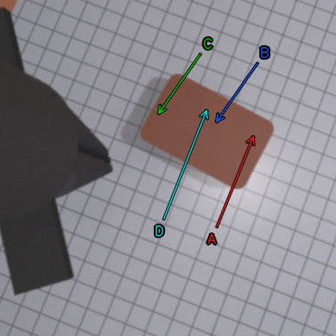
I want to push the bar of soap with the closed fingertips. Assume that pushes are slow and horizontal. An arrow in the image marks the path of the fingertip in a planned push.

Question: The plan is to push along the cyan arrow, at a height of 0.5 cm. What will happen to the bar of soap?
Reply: It slides, and turns clockwise by about 45° (seen from above).
